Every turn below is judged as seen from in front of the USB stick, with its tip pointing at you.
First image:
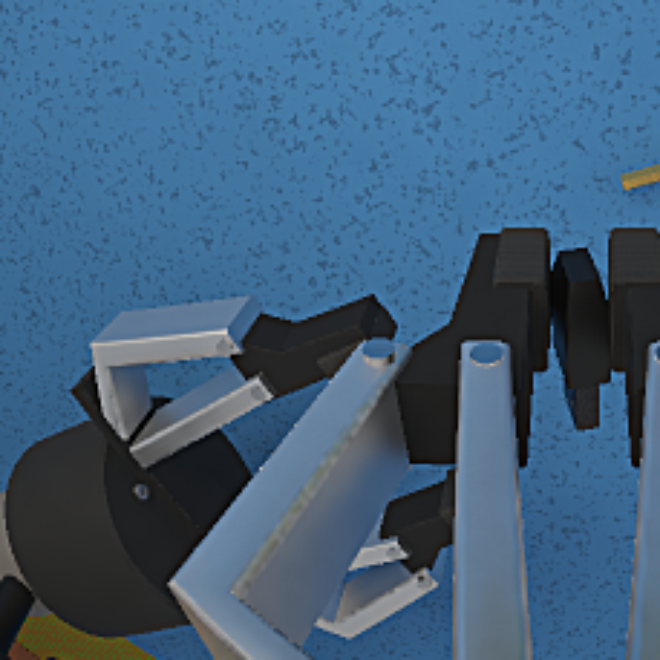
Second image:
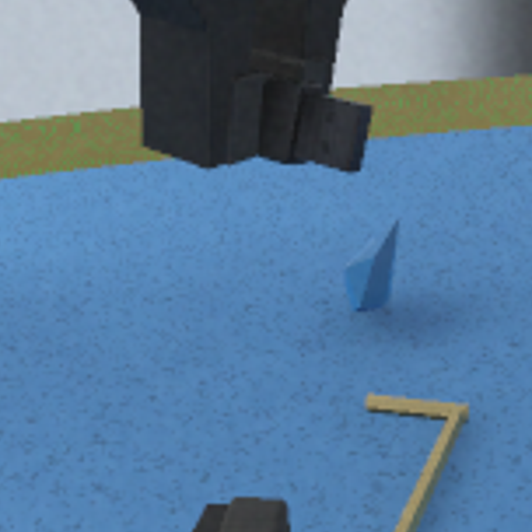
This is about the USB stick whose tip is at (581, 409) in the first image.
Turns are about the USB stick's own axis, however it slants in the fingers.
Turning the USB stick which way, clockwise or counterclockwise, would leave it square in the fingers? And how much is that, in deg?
13° counterclockwise
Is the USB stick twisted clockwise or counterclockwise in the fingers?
Clockwise
